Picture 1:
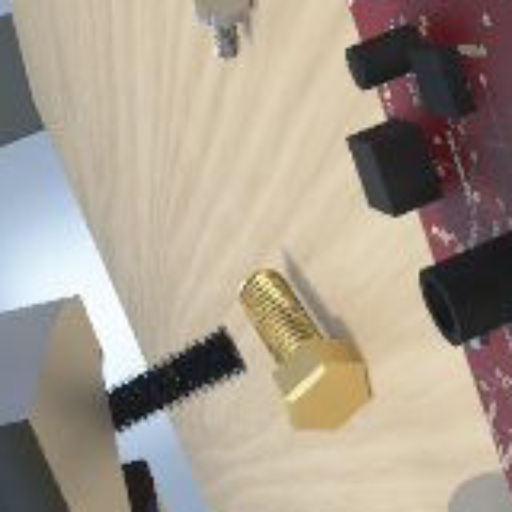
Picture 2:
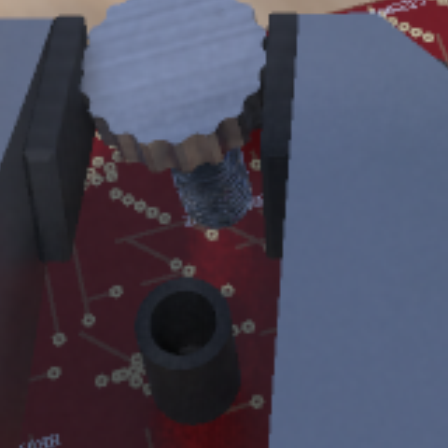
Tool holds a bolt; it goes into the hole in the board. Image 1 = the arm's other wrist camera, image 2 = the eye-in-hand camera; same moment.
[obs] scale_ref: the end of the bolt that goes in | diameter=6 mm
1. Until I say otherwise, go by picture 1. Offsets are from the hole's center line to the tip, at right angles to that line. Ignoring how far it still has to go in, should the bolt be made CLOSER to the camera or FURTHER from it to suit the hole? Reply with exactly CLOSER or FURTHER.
FURTHER

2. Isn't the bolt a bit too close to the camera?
Yes

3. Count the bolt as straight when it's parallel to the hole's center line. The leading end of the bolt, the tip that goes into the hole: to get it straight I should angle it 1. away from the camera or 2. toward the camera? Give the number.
1

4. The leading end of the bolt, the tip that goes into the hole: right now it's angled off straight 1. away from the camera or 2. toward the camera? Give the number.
2

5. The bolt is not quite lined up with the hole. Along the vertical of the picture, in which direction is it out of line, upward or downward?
Upward

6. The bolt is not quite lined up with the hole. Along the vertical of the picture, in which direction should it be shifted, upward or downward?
Downward

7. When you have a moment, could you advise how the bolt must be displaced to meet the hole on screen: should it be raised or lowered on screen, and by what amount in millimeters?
Lowered, 4.6 mm

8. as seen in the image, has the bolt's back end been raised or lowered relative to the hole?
it's been lowered.

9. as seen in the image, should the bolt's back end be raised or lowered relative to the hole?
it should be raised.

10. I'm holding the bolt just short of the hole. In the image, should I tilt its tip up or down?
Down
